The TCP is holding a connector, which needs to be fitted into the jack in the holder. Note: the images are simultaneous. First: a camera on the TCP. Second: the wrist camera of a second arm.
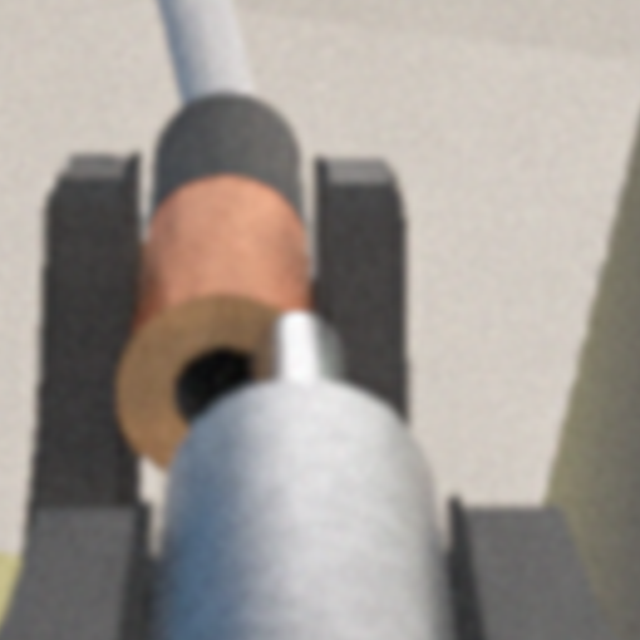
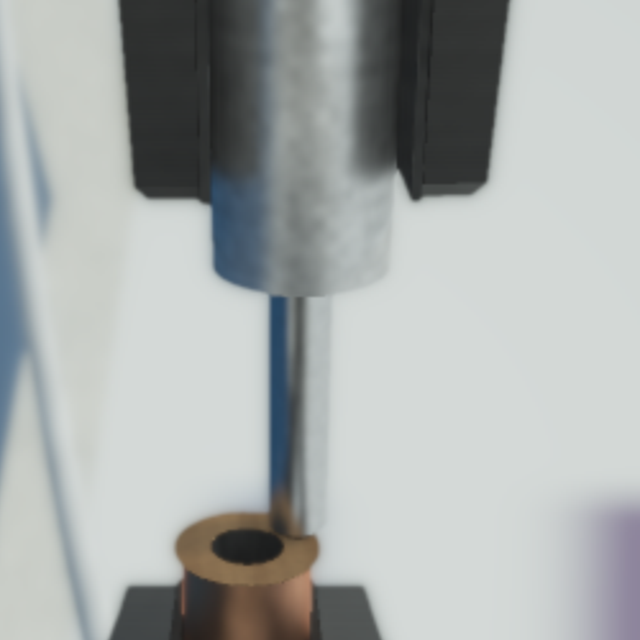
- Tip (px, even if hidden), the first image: x=298, y=352
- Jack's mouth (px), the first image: x=224, y=393
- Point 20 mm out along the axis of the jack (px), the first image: x=221, y=582
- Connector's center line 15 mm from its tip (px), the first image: x=299, y=480
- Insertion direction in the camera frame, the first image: [-0.04, -0.36, 0.93]
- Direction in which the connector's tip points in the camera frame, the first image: [-0.02, -0.35, 0.94]
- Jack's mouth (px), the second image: x=247, y=546
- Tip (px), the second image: x=297, y=529
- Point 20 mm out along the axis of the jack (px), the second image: x=251, y=248
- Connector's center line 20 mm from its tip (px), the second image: x=301, y=232
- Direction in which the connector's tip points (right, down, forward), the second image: [0.00, 0.87, 0.49]
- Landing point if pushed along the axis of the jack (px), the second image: x=297, y=531
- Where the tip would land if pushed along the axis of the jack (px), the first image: x=298, y=351
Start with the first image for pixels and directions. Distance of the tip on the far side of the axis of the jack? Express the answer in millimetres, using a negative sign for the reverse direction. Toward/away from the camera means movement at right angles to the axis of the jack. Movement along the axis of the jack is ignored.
-2
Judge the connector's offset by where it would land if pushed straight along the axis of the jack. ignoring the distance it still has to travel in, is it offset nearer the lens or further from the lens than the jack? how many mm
nearer the lens, 2 mm
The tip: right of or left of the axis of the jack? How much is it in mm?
3 mm right
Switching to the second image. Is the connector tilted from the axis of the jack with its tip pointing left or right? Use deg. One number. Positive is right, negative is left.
1
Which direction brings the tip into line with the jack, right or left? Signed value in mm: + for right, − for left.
-3
